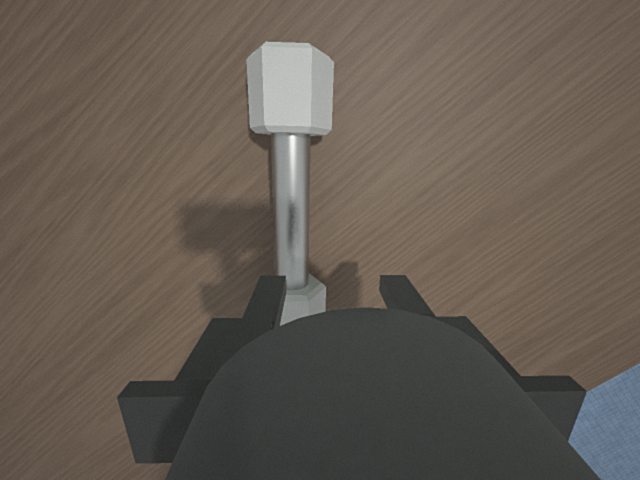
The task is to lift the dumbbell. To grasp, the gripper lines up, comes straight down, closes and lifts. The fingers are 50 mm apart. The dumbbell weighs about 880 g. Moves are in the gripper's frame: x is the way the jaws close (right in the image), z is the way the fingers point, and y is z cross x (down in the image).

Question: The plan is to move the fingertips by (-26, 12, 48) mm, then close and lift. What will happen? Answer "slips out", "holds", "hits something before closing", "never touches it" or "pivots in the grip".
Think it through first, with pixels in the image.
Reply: Open fingertips: (257, 266) and (327, 266)
Their height above the table: 19 mm
Way in: clear.
The fingers overlap it by 15 mm from their tips.
Width at the pads: 23 mm
Once gripped, the pads press on it head-on.
Weight: about 880 g
Center of mass: (291, 214), 39 mm horizontally from the middle of where it's gripped
That's more twist than the pads can resist.
Answer: pivots in the grip

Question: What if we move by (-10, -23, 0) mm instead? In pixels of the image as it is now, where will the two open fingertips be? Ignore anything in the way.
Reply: (266, 241) and (363, 241)

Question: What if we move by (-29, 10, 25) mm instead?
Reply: (245, 278) and (323, 277)

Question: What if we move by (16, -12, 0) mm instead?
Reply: (317, 261) and (411, 261)

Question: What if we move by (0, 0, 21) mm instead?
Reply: (289, 266) and (371, 266)

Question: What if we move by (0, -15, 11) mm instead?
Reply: (287, 249) and (376, 248)

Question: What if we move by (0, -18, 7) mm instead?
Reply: (286, 246) and (378, 246)

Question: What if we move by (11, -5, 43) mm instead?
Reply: (307, 246) and (380, 245)

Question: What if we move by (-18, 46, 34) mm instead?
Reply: (267, 319) and (338, 318)
